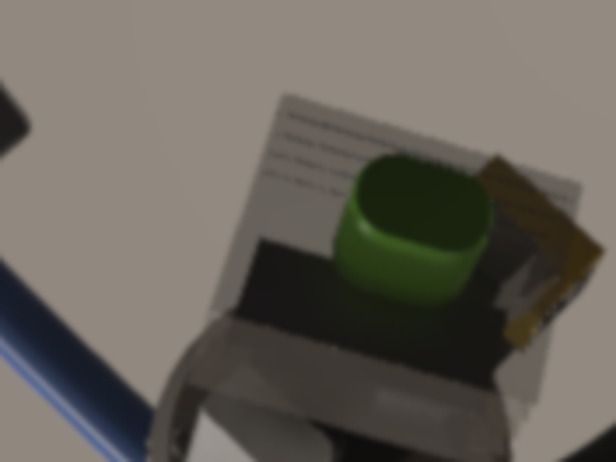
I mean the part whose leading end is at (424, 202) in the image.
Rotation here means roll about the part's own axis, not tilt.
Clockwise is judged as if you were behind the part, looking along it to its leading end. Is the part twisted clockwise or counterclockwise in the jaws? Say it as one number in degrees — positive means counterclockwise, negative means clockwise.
-29.4

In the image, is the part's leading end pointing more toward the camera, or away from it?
Toward

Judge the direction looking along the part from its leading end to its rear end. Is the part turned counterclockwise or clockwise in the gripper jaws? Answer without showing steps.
Counterclockwise
